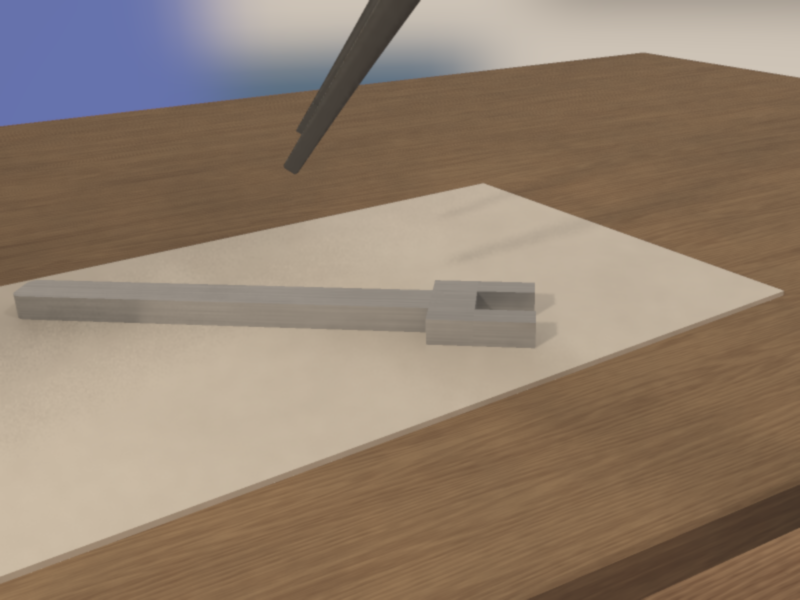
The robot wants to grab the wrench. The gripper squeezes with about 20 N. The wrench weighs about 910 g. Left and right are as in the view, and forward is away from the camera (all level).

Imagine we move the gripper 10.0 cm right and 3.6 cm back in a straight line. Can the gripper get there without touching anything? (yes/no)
yes
